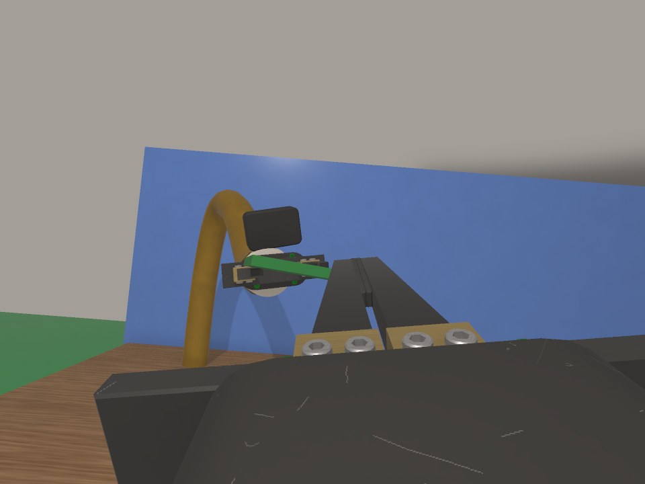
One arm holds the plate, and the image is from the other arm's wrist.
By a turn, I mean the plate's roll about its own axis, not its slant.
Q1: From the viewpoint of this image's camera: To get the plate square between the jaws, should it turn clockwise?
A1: no
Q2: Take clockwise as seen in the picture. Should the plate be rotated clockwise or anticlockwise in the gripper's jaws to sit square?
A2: anticlockwise
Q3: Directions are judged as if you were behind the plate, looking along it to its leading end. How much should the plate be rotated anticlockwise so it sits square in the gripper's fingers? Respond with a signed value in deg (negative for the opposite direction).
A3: -15
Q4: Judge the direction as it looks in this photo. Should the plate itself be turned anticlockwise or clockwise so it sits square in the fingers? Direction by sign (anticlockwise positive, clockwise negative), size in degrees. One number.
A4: 15
